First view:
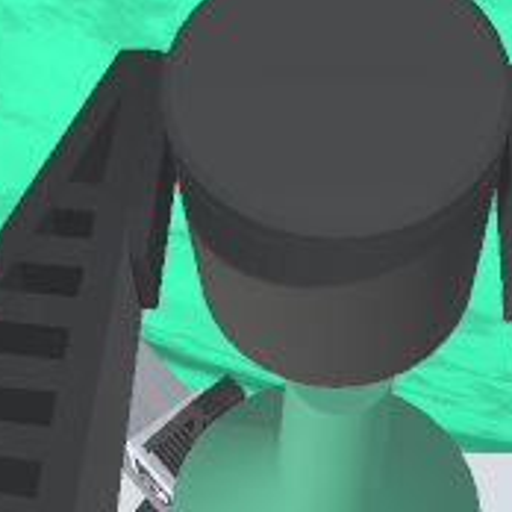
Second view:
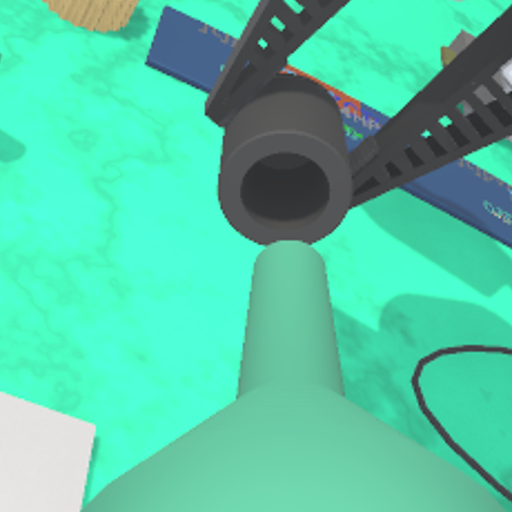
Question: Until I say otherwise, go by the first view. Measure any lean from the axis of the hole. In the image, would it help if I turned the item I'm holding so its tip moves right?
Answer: No
